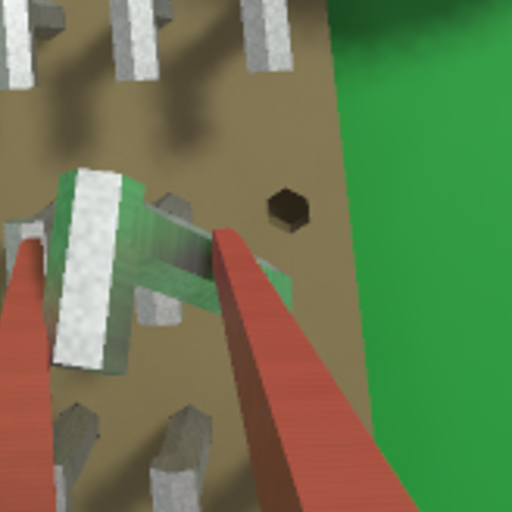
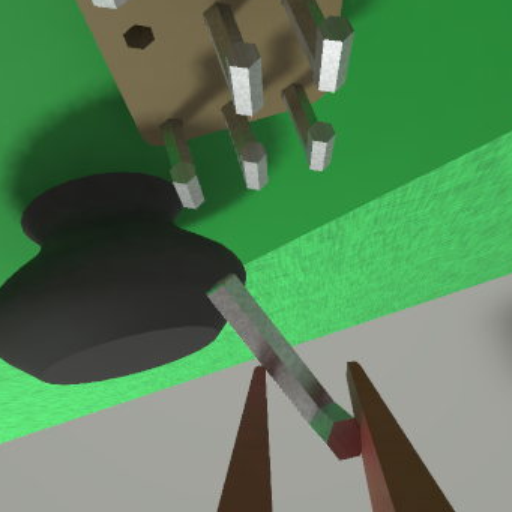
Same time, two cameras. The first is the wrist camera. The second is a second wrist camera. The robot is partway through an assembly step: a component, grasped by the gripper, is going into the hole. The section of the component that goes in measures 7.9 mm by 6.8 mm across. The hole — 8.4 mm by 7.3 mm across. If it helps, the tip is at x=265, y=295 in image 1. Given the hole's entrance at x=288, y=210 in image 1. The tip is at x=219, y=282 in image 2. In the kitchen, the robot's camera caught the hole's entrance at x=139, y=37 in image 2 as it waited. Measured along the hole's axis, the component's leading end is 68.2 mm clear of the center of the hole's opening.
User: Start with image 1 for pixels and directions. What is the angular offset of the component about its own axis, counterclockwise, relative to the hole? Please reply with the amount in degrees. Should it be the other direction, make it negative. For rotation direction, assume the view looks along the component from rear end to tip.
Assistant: -3
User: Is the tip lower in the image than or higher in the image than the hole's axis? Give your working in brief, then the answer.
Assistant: Tip at x=265, y=295, hole at x=288, y=210
Gap along the axis ≈ 68.2 mm
Pushed straight in, it lands at x=274, y=204
Its miss has a component of 5.8 px toward the top of the picture
Scale that way ≈ 5.61 px/mm
Offset = 5.8 / 5.61 = 1.0 mm
Answer: Higher
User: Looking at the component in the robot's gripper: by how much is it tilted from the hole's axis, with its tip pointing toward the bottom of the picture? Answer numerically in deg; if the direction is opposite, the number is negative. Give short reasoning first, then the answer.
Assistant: Tip at x=265, y=295
30 mm back along its center line: x=127, y=236
If it were straight, that would be at x=256, y=381
The difference has a component of 122.5 px toward the top of the picture
At about 11.4 px/mm, that's 122.5 / 11.4 = 10.7 mm
Its rear end leans asin(10.7 / 30) = 21° that way, so its tip points toward the bottom of the picture
Answer: 21
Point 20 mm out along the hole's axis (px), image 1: x=287, y=230
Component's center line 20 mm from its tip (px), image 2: x=279, y=359
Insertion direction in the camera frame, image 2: [-0.29, -0.88, 0.38]
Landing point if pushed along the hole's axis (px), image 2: x=149, y=38
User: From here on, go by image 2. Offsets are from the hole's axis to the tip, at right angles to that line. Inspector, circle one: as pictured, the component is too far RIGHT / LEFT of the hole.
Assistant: Right
